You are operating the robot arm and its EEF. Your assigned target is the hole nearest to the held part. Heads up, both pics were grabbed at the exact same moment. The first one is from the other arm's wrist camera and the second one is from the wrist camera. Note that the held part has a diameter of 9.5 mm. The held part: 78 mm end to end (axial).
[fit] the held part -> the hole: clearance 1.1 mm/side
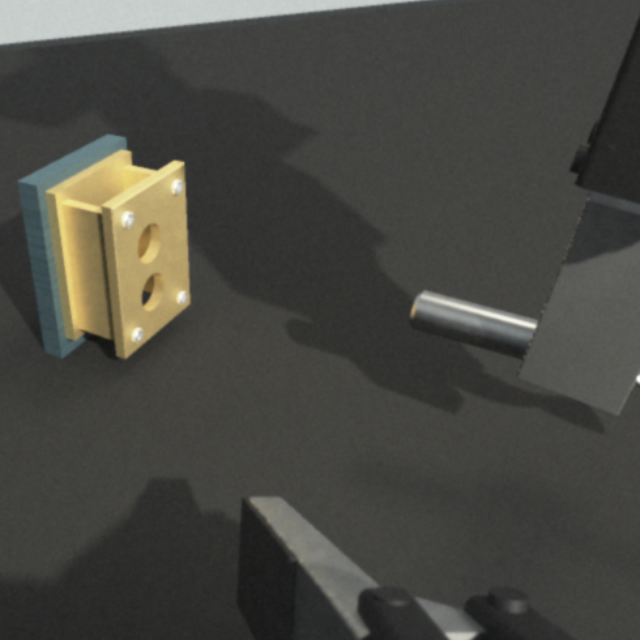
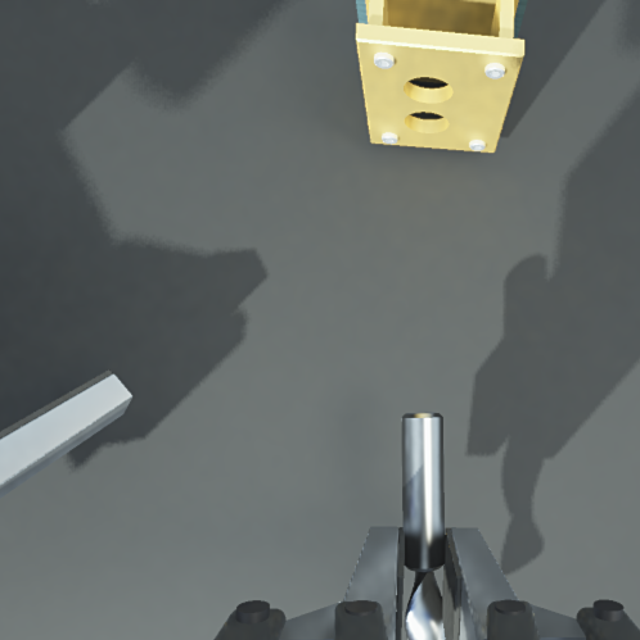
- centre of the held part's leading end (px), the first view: (415, 308)
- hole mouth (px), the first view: (149, 243)
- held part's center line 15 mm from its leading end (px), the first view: (479, 326)
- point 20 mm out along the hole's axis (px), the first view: (209, 259)
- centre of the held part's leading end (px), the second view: (422, 413)
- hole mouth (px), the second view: (428, 90)
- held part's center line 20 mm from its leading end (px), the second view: (423, 500)
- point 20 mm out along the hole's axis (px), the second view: (425, 173)
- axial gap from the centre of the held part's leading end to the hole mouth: 76.2 mm
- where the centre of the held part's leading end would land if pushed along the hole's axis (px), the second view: (434, 89)
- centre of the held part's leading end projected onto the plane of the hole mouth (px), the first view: (152, 239)
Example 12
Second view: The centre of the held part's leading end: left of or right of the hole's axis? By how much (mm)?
1.5 mm right
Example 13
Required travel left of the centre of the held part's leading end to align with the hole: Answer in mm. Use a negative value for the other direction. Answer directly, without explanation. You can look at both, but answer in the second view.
1.5
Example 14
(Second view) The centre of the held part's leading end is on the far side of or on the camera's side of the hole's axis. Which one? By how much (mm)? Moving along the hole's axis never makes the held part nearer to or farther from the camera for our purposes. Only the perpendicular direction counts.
0.6 mm to the camera's side
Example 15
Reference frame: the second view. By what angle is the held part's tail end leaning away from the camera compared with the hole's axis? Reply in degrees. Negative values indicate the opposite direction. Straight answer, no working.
3
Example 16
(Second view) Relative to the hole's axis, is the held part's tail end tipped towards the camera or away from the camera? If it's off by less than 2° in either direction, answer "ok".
away
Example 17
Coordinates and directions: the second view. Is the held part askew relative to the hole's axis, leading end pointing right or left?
left
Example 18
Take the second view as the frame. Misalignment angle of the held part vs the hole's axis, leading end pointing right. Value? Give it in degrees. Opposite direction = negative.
-3
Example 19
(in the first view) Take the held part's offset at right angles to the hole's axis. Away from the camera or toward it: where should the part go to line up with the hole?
Toward it
